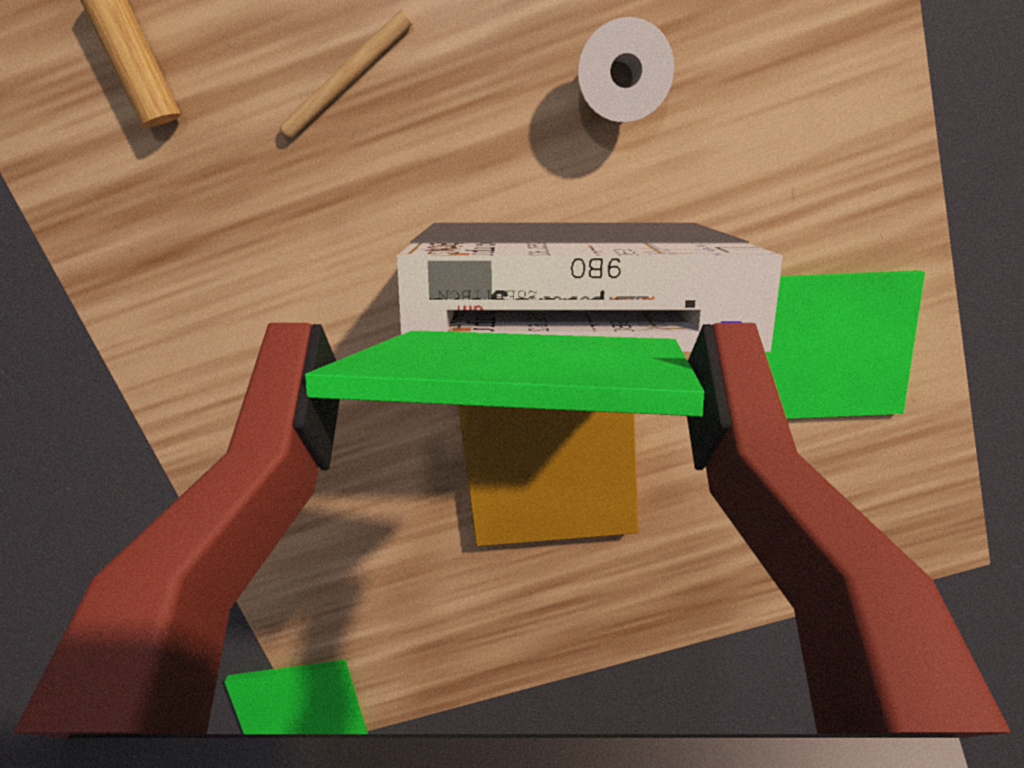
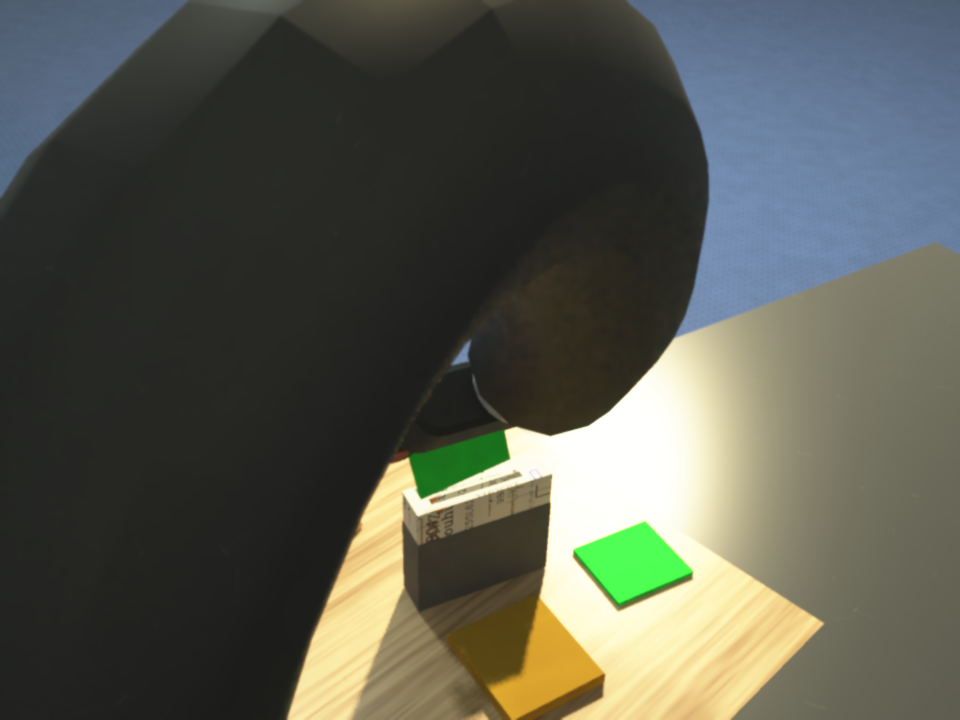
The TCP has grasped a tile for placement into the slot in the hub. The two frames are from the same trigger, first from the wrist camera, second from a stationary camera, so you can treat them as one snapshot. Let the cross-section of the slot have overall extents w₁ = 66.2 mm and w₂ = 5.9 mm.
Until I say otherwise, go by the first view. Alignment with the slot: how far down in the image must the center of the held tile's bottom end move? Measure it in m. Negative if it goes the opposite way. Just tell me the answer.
-0.002
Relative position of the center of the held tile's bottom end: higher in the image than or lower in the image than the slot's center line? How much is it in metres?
0.002 m lower
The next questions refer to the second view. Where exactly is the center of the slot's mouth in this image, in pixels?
(476, 487)
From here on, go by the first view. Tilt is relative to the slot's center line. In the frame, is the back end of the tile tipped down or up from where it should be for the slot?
up
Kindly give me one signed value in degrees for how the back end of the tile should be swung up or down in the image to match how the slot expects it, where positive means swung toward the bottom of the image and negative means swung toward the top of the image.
+7°
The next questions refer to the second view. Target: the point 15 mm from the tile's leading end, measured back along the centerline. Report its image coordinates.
(461, 459)
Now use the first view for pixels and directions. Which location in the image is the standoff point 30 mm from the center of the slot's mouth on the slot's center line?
(585, 351)
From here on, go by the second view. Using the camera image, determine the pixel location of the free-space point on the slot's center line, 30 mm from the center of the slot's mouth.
(477, 452)
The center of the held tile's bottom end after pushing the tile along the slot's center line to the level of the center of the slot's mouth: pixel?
(465, 493)
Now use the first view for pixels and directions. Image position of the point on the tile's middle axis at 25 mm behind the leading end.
(524, 359)
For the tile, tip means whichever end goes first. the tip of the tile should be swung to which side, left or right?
left
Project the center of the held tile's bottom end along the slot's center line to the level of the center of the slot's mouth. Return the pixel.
(537, 329)
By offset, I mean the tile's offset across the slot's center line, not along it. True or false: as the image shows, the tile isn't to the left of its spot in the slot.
False
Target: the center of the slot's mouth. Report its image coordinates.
(573, 320)
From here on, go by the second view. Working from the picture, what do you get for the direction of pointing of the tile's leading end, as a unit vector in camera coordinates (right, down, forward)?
[0.17, 0.82, 0.54]
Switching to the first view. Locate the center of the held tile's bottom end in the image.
(539, 342)
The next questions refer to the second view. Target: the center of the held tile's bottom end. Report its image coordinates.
(465, 478)
